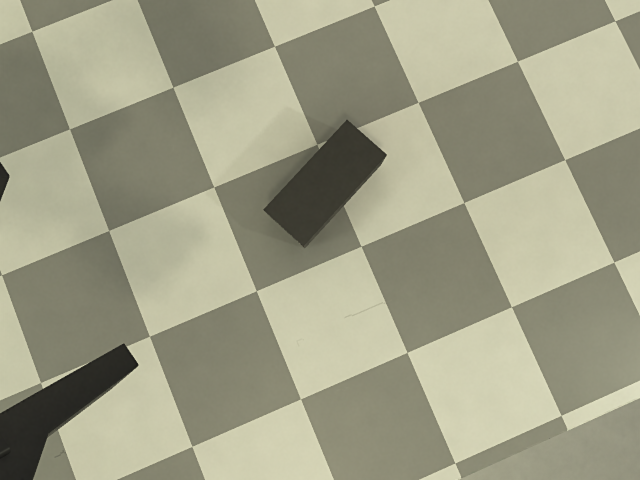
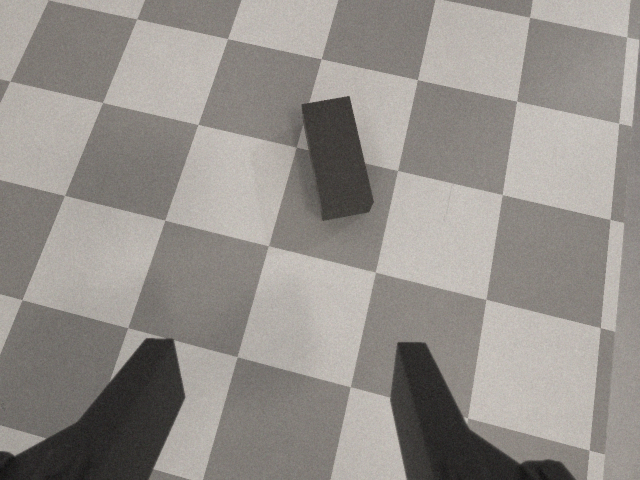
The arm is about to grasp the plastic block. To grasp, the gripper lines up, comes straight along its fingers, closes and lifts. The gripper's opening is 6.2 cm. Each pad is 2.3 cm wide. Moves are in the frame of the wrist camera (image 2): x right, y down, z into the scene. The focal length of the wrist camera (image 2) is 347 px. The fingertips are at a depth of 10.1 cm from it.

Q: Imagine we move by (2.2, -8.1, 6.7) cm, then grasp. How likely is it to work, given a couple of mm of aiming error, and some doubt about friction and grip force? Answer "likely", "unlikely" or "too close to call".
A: too close to call

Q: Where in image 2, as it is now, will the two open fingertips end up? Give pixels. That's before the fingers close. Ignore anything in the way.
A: (281, 151) and (410, 152)

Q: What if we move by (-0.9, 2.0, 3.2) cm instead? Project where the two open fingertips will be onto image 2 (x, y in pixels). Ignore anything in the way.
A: (191, 392) and (353, 395)

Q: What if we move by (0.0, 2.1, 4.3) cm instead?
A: (221, 381) and (371, 383)

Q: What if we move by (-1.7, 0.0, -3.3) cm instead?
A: (25, 432) and (342, 438)

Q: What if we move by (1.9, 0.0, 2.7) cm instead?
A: (261, 342) and (429, 344)

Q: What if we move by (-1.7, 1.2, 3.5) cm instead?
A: (172, 368) and (331, 370)

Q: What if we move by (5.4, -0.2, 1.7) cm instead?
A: (359, 344) and (542, 346)

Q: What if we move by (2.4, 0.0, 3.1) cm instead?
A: (276, 339) and (439, 342)

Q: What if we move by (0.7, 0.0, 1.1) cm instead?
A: (214, 356) and (406, 359)
